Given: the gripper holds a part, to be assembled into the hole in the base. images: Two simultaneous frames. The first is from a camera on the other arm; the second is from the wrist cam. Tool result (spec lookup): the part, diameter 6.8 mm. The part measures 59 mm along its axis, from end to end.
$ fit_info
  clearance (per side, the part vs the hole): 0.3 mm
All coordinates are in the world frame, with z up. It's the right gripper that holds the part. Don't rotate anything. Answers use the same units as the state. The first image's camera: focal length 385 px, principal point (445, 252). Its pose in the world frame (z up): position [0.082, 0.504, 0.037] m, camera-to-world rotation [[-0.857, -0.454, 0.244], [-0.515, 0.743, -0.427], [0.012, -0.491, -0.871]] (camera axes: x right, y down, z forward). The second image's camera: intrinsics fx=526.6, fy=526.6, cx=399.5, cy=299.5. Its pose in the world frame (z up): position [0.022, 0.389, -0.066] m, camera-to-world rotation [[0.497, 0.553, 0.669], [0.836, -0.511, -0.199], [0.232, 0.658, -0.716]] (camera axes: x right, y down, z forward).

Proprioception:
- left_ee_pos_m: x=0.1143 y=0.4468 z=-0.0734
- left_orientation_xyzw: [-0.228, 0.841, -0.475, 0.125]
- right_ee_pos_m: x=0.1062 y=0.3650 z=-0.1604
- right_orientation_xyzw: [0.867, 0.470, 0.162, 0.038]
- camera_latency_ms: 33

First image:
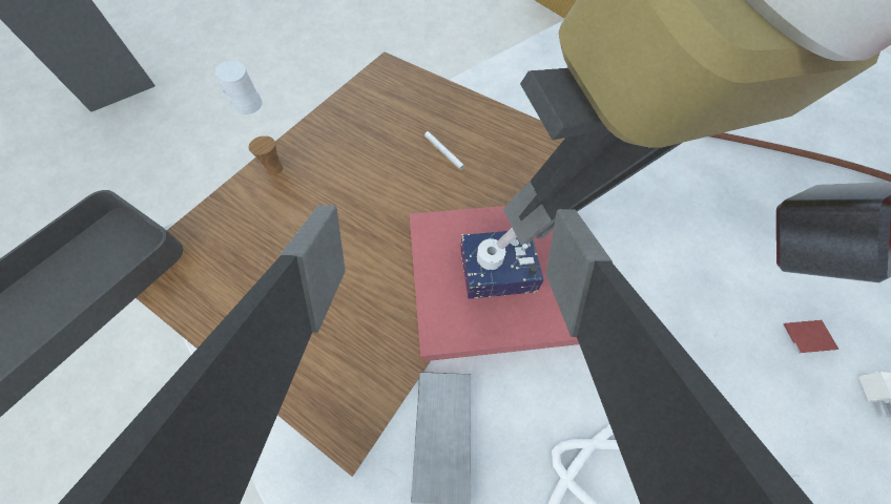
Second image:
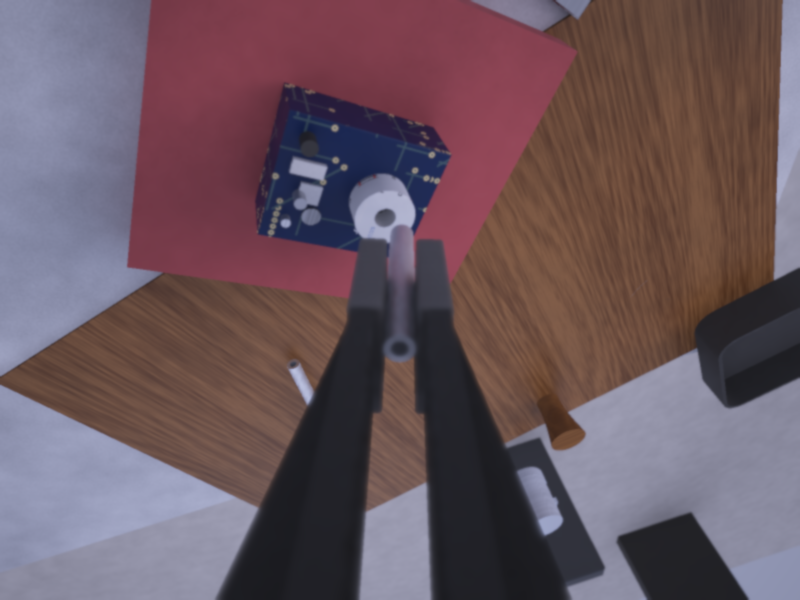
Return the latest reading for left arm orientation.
[-0.228, 0.841, -0.475, 0.125]
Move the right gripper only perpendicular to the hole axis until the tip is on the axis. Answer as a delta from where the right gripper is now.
x=0.0067 y=-0.0045 z=0.0000
